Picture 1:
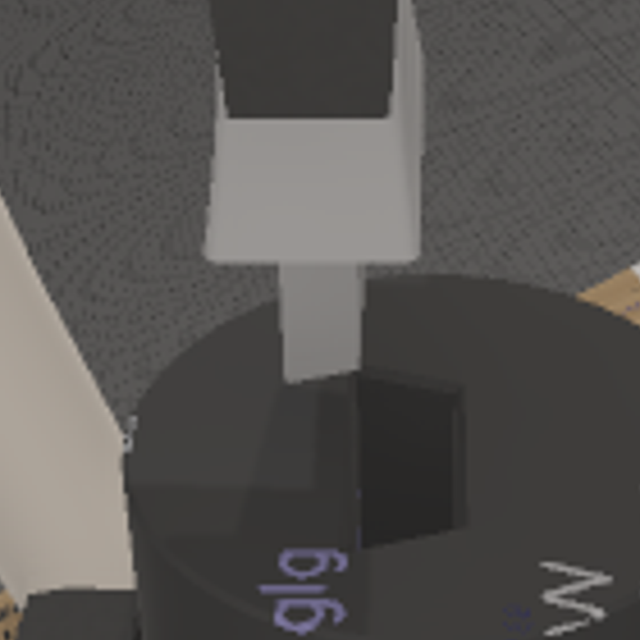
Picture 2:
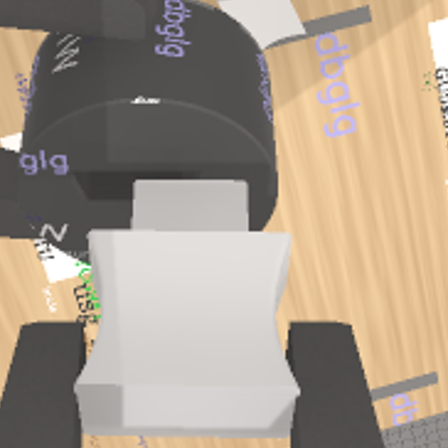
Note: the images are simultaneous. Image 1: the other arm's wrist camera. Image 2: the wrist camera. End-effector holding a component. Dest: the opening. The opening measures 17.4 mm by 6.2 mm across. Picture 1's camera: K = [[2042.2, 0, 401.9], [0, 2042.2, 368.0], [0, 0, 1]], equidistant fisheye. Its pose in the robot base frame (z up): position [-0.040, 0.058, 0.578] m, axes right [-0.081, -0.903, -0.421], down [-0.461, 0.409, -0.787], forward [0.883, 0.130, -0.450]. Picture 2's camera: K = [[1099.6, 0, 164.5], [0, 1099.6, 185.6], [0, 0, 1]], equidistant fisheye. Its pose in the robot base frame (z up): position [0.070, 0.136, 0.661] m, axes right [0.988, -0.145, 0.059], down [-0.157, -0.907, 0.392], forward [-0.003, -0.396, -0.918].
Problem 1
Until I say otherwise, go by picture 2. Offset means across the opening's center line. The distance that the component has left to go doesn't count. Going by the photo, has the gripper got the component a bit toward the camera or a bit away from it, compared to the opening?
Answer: A bit toward the camera, 5 mm.

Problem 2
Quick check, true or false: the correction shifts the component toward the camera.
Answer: False

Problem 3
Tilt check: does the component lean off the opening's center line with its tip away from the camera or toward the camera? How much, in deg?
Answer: 0 degrees

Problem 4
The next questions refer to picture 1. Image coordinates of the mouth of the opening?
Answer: (404, 452)

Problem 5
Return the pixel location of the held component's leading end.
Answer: (327, 315)

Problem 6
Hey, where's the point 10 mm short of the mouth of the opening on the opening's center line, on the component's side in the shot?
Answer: (403, 311)

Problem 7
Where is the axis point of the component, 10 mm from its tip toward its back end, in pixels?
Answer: (322, 174)

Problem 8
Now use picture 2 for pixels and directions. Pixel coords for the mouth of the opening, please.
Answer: (134, 188)

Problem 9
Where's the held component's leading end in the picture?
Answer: (190, 190)

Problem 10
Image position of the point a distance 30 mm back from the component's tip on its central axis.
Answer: (187, 381)

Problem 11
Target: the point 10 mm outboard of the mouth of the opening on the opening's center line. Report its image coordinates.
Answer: (132, 244)

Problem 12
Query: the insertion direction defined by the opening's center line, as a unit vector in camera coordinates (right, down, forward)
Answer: [0.01, -0.74, 0.67]

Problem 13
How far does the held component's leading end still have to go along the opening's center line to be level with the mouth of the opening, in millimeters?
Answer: 5 mm

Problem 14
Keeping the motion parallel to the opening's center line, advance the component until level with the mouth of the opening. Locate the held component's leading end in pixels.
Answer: (190, 165)

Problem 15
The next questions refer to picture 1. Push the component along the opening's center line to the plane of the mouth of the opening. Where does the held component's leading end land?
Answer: (329, 376)

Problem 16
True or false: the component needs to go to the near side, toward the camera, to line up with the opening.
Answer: True

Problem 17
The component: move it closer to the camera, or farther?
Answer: Closer
